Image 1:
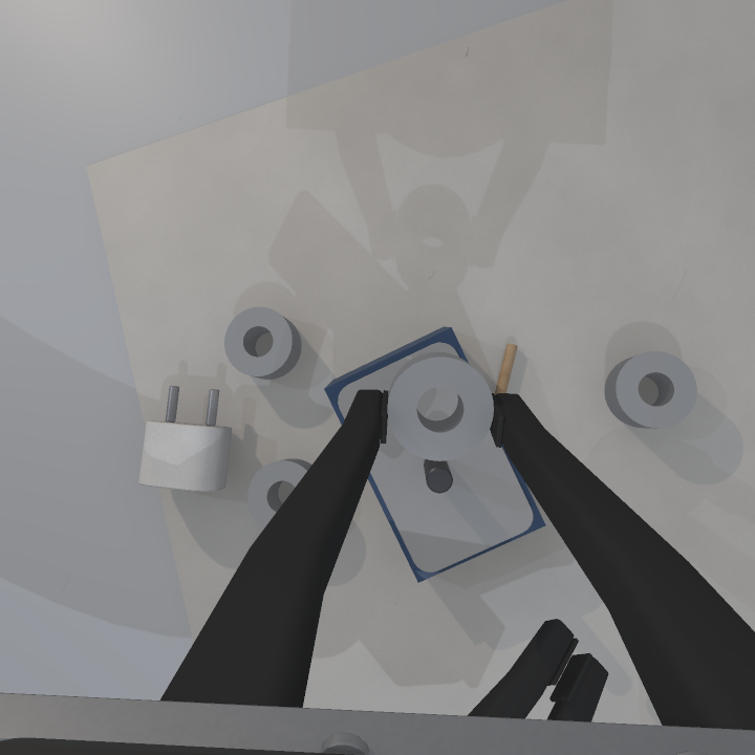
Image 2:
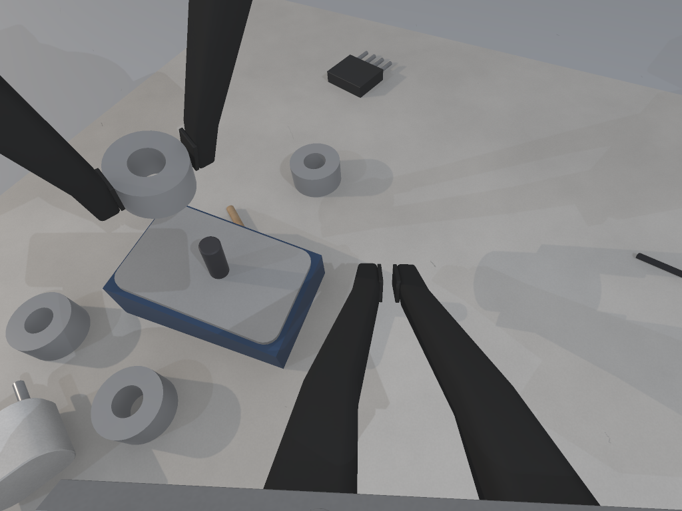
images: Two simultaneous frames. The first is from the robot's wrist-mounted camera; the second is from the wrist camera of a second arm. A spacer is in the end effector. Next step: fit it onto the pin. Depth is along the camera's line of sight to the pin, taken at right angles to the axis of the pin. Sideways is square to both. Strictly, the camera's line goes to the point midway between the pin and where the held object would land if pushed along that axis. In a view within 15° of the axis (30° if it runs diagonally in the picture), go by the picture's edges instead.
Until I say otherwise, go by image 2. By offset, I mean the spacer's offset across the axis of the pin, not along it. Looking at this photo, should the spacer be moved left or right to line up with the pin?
It should be moved right.

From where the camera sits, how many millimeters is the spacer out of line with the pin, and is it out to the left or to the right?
9.4 mm, to the left

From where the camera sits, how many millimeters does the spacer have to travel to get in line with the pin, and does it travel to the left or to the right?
9.4 mm, to the right

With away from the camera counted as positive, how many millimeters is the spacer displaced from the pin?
27.7 mm

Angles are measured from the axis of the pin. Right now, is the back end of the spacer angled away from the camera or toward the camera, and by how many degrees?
Toward the camera, 4 degrees
